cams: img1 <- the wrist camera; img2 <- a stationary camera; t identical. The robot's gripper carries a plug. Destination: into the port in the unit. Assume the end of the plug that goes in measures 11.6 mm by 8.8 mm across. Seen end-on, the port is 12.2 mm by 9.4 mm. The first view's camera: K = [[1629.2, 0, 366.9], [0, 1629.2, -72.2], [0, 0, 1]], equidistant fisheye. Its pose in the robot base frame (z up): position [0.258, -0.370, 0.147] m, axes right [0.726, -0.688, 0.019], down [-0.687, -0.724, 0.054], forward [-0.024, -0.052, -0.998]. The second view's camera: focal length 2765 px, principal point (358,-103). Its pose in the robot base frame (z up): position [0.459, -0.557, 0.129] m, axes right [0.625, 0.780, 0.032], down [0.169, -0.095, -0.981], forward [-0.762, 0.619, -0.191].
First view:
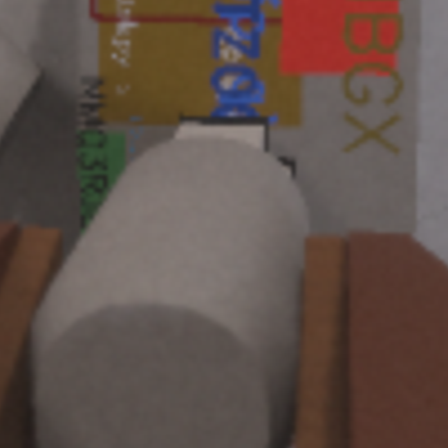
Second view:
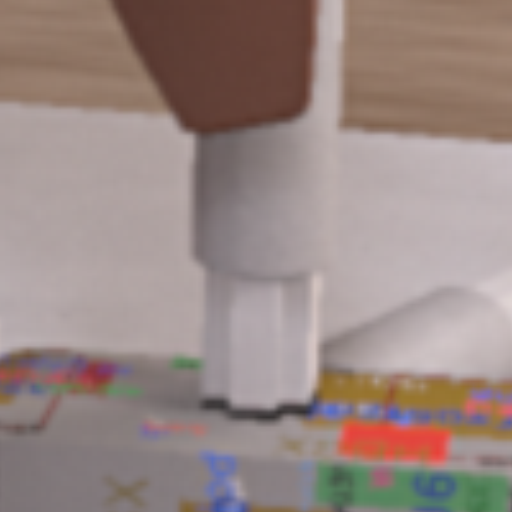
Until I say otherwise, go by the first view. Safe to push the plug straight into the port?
Yes. It's lined up and straight, so guide it straight in.
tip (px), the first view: (222,195)
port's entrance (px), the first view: (223,190)
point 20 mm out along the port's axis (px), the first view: (203,252)
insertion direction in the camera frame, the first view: [-0.02, -0.05, 1.00]
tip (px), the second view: (259,391)
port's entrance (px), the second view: (260,401)
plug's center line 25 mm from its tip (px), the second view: (265,169)
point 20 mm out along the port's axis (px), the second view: (265,224)
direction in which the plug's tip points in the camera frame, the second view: [-0.03, 0.98, 0.19]
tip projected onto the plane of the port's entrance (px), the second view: (259,400)
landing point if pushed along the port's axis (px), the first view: (223,192)

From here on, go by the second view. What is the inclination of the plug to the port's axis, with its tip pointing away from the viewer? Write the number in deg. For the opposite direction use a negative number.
0
